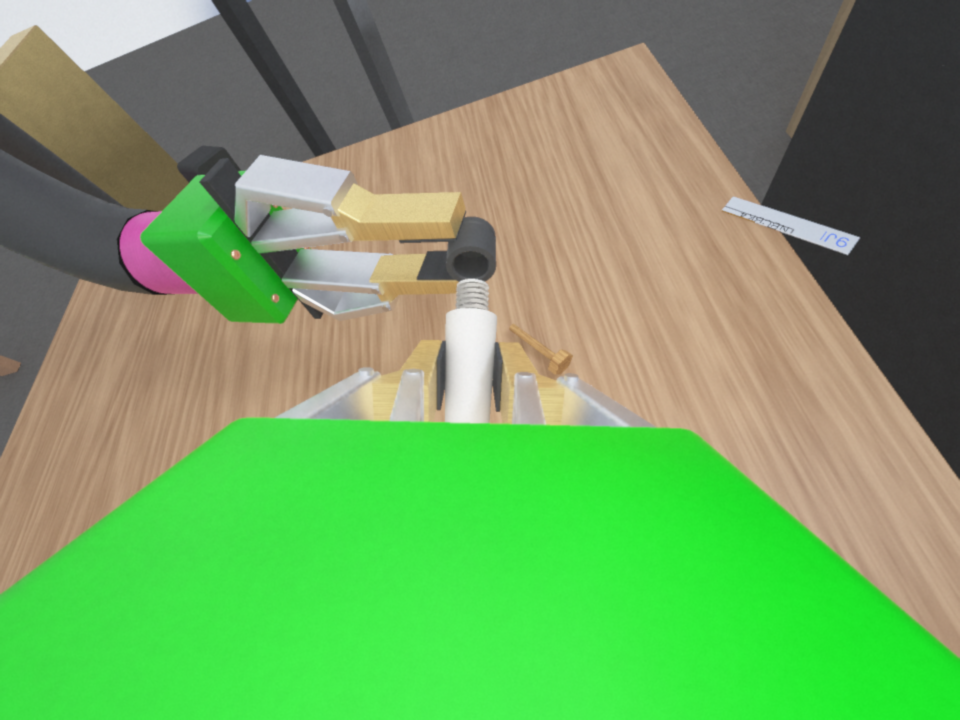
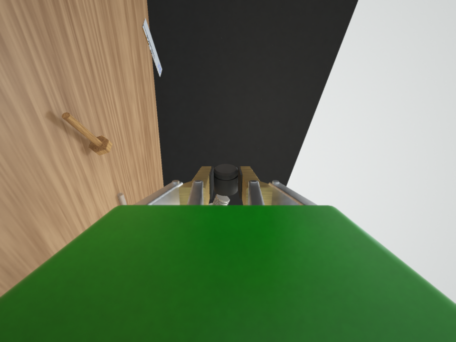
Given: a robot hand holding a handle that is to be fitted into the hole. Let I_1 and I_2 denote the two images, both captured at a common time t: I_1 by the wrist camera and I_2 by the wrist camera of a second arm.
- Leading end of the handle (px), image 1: (472, 285)
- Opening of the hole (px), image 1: (471, 266)
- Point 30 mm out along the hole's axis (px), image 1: (469, 312)
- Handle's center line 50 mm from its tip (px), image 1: (468, 388)
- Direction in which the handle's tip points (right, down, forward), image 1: [0.03, -0.98, 0.22]
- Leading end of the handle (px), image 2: (223, 197)
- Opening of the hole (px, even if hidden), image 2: (225, 189)
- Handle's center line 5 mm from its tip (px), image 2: (221, 201)
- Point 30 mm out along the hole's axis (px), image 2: (225, 212)
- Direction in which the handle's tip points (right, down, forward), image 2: [0.36, -0.87, -0.33]
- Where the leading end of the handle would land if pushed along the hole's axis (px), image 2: (222, 189)
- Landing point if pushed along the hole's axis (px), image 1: (473, 270)
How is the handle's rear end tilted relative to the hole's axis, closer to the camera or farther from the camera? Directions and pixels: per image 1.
Farther
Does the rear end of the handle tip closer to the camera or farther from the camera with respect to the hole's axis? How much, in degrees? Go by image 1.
Farther, 21°
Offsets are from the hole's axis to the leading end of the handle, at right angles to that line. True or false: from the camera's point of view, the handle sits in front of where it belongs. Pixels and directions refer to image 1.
False
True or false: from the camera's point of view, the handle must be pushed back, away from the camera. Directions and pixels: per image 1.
False
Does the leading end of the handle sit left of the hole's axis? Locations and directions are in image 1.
No
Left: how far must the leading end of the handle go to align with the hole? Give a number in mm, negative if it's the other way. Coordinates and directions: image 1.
1.1
